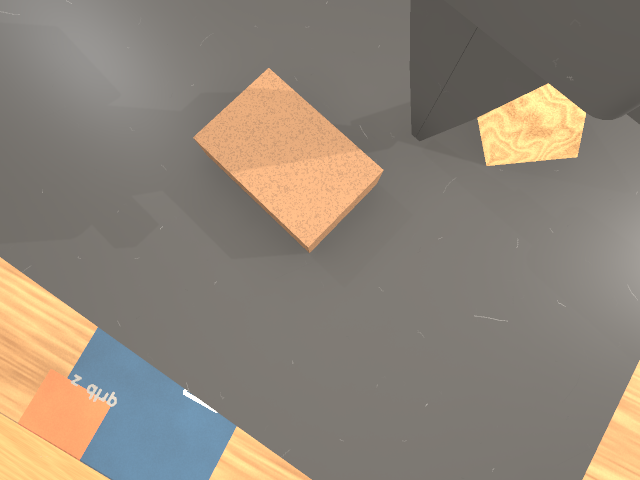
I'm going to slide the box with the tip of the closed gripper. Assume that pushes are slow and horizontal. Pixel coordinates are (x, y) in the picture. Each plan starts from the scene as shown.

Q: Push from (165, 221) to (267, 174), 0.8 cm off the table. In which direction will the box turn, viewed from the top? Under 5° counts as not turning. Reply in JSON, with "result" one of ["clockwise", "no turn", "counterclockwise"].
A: {"result": "no turn"}

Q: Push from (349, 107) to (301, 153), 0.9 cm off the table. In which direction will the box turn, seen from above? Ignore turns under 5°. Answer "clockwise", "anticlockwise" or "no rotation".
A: no rotation

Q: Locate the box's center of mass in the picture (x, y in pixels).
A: (289, 161)

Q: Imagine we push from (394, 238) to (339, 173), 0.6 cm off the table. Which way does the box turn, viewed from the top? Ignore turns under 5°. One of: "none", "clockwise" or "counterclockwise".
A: counterclockwise

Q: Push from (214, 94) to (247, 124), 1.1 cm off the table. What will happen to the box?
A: It slides along with almost no turn.

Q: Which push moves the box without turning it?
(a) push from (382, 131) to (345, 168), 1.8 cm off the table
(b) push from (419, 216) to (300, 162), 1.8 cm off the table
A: (b)

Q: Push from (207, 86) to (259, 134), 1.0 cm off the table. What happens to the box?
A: It slides along with almost no turn.

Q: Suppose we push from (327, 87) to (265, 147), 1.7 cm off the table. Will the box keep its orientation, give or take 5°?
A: No
